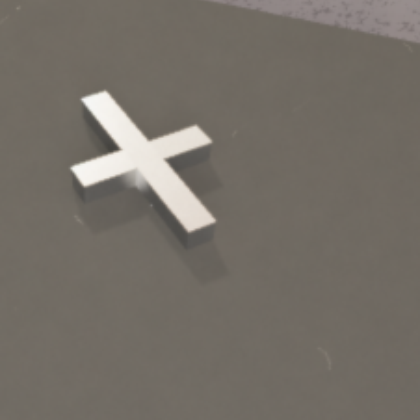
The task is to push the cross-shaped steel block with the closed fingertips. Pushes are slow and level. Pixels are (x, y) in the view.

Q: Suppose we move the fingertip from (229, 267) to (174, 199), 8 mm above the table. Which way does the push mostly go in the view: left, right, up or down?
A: up

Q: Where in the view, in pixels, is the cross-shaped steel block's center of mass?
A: (142, 163)

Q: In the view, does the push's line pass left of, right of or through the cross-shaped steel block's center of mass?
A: Through it

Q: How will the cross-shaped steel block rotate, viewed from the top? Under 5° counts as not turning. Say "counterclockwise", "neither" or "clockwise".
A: neither
